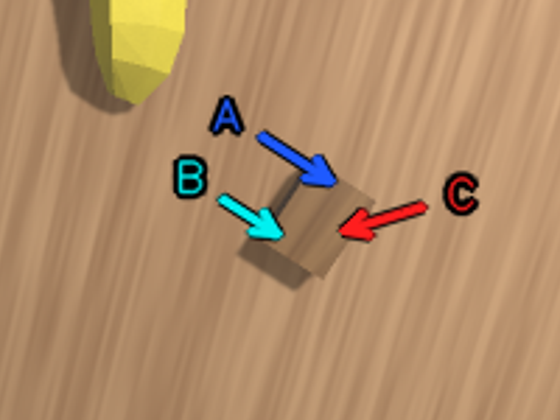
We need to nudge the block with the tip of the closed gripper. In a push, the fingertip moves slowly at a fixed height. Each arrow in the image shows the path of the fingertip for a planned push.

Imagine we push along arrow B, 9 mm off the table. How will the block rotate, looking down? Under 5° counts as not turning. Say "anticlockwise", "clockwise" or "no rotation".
anticlockwise
